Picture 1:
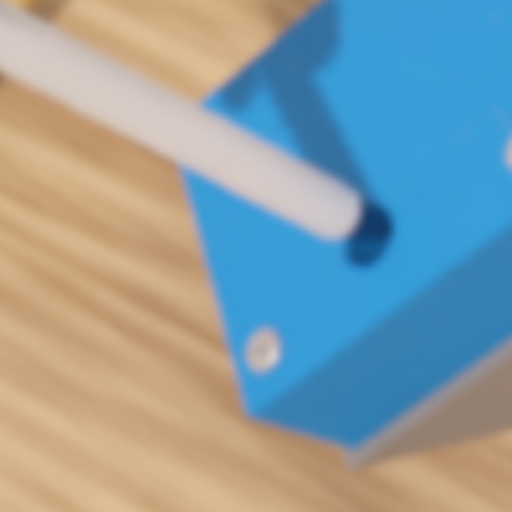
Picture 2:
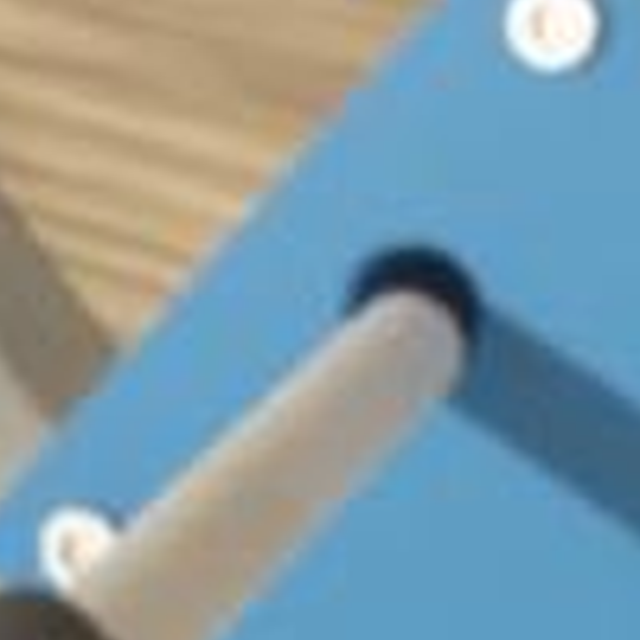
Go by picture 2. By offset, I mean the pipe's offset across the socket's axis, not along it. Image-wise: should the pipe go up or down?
Up

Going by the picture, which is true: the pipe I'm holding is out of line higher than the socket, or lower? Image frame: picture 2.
lower

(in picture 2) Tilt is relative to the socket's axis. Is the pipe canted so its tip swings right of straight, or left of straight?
Right

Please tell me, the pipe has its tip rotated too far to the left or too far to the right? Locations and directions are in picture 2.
Too far to the right.

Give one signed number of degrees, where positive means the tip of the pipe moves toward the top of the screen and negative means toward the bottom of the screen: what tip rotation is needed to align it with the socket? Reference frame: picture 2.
-4

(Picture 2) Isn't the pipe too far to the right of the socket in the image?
Yes

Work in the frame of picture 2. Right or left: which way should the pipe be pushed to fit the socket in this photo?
It should be pushed to the left.

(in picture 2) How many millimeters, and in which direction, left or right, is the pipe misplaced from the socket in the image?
0.6 mm, right
